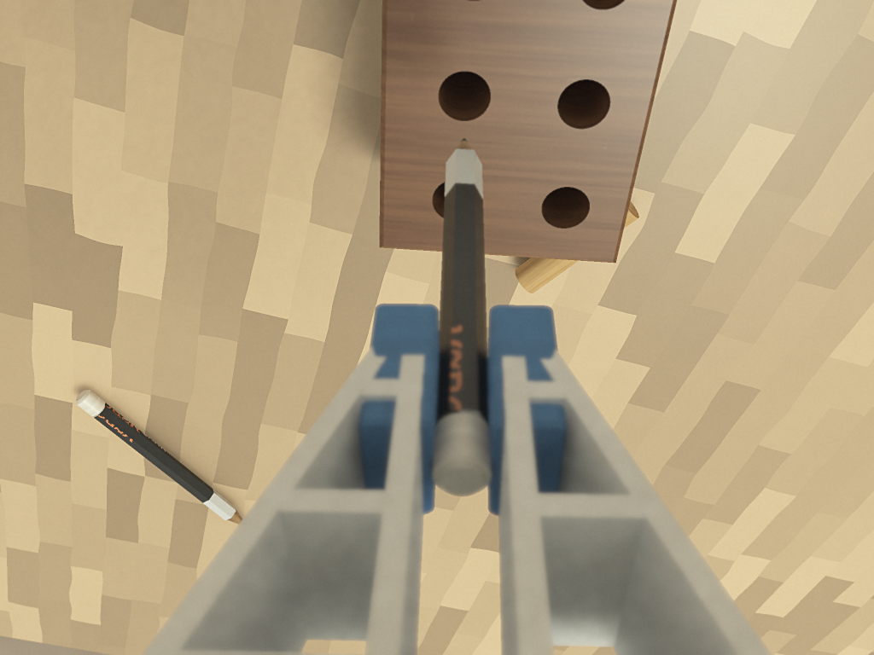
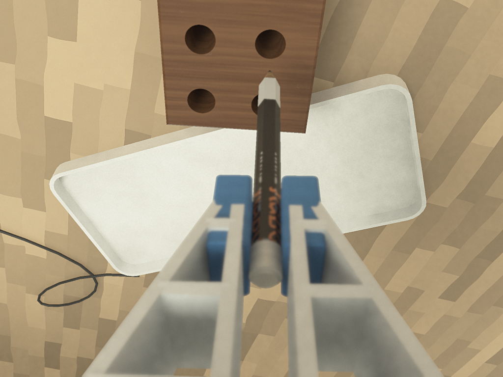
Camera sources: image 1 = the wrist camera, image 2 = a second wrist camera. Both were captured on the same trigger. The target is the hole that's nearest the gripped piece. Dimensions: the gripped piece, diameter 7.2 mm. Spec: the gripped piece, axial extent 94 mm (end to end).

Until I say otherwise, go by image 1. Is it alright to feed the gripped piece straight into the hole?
Yes. It's lined up and straight, so guide it straight in.
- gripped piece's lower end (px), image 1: [464, 139]
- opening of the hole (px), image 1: [464, 96]
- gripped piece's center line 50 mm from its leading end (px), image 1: [463, 275]
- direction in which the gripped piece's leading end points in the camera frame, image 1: [0.02, -0.63, 0.78]
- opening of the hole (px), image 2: [270, 44]
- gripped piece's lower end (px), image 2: [269, 71]
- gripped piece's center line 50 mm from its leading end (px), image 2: [268, 155]
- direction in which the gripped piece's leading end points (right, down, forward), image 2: [0.03, -0.67, 0.75]
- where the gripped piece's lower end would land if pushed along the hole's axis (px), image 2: [270, 44]
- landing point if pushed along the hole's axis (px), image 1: [465, 96]
